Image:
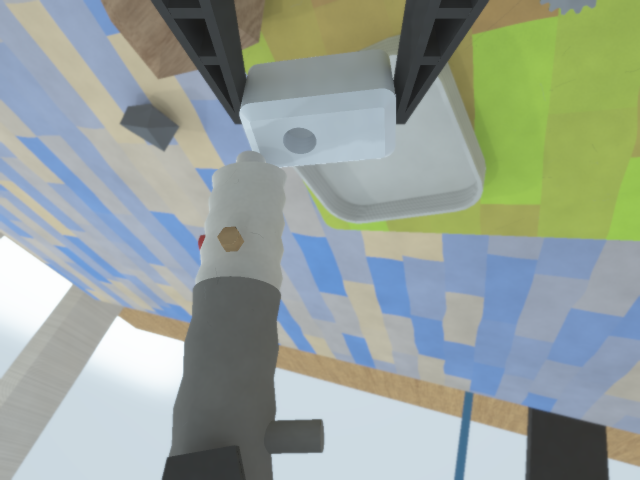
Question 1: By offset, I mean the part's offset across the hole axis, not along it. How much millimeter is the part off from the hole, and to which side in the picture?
9.5 mm to the left
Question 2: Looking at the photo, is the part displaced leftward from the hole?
Yes
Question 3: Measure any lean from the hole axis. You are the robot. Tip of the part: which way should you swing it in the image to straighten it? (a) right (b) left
a
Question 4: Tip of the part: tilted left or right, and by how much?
Left by 2.4°
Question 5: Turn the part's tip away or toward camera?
away
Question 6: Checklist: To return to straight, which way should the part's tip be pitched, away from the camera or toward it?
The tip should be pitched 4.2° away from the camera.
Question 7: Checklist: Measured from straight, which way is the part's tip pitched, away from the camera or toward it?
The tip is pitched 4.2° toward the camera.
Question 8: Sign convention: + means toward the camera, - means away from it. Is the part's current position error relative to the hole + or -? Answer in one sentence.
The error is -.
